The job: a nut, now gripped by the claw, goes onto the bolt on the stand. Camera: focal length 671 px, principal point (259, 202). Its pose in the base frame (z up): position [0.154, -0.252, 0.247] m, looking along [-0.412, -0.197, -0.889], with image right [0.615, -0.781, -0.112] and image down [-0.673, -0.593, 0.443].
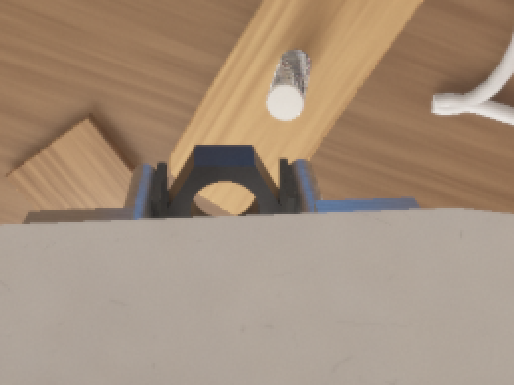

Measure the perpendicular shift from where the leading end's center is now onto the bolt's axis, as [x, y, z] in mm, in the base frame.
[-1.7, -9.2, 0.0]

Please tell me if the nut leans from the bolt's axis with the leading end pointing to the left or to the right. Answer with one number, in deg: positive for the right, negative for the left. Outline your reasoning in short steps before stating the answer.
Leading end at (224, 189)
10 mm back along its center line: (224, 212)
If it were straight, that would be at (215, 212)
The difference has a component of 9.1 px to the right
At about 5.36 px/mm, that's 9.1 / 5.36 = 1.7 mm
Its tail end leans asin(1.7 / 10) = 10° that way, so its leading end points to the left
Final answer: -10

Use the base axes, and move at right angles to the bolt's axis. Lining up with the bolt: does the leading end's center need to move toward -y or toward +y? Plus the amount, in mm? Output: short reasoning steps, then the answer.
Move to the right ≈ 7.9 mm, along [0.38, -0.93, 0.00]
Move away from the viewer ≈ 5.1 mm, along [-0.93, -0.38, 0.00]
y: 7.9 × -0.93 + 5.1 × -0.38 = -9.3 mm
Final answer: 9.3 mm -y

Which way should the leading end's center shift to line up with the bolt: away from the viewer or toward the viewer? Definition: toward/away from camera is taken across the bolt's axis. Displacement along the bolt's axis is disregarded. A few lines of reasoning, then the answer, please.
Leading end at (224, 189), bolt at (284, 103)
Gap along the axis ≈ 77.7 mm
Pushed straight on, it lands at (264, 80)
Its miss has a component of 16.0 px toward the viewer
Scale that way ≈ 3.16 px/mm
Offset = 16.0 / 3.16 = 5.1 mm
Final answer: away

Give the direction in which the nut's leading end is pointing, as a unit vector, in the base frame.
[-0.10, 0.14, -0.98]
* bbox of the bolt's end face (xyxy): [266, 85, 303, 121]
